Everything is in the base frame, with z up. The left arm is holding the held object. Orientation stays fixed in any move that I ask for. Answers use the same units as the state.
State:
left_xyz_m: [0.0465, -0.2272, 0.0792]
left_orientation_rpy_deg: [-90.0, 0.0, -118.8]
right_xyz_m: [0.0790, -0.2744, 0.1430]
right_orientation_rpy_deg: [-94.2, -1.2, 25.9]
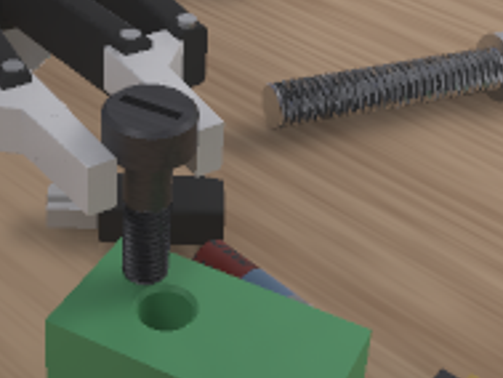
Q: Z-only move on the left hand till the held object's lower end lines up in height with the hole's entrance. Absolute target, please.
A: [0.0465, -0.2272, 0.0762]
